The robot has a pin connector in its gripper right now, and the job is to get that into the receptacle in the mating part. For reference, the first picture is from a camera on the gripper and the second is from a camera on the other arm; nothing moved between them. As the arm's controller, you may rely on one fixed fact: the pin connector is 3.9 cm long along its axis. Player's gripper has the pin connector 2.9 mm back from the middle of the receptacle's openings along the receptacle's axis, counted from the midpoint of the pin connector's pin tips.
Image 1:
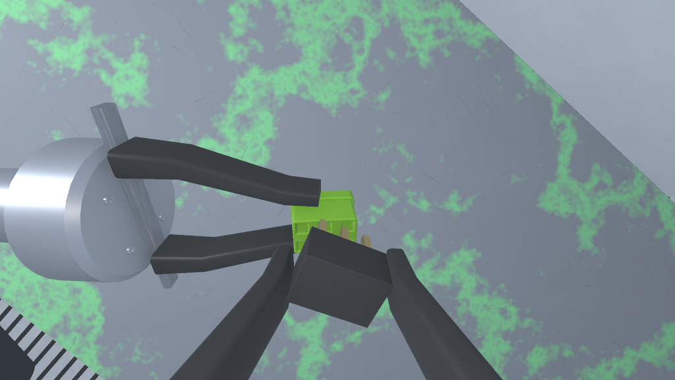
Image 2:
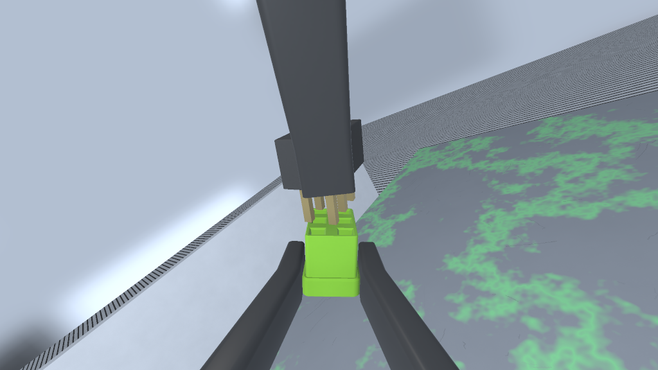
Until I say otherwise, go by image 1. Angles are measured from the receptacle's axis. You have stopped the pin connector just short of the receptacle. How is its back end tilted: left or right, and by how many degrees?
Left, 6°
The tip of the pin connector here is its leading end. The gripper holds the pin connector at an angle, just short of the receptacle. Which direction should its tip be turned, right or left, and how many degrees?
Left, 6 degrees
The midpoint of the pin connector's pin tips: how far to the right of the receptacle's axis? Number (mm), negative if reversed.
7.4
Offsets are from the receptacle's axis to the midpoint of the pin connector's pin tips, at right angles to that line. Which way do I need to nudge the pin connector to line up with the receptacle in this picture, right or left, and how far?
Left, 7.4 mm
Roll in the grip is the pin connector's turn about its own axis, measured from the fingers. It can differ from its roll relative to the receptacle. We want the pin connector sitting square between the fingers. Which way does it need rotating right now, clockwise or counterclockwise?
It needs rotating counterclockwise, by 22°.
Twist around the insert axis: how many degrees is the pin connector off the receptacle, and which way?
22°, clockwise
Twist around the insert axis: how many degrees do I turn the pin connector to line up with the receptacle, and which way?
22°, counterclockwise
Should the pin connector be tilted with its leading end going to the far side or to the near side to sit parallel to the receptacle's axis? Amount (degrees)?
8° to the near side
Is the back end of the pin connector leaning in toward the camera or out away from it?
toward
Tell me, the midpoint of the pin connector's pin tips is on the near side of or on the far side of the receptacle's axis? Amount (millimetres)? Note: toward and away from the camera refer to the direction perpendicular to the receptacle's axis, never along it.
0.8 mm to the far side
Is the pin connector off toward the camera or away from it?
away
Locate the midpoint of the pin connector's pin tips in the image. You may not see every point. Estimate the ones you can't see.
(339, 239)
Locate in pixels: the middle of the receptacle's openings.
(325, 236)
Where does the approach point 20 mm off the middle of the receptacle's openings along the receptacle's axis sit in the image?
(328, 264)
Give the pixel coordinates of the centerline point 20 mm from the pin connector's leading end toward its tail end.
(339, 263)
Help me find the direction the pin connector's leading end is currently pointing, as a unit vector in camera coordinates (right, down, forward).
[0.02, -0.39, 0.92]
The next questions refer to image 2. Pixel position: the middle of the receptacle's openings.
(331, 220)
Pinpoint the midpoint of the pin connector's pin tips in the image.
(331, 209)
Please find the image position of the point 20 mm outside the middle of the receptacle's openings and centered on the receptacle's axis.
(331, 178)
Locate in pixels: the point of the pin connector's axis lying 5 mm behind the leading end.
(330, 199)
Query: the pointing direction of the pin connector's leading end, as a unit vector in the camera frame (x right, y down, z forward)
[0.12, 0.92, 0.37]
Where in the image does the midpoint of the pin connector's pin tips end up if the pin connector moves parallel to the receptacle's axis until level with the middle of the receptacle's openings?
(331, 214)
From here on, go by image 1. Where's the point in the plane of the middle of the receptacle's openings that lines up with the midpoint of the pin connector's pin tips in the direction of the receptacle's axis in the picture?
(339, 236)
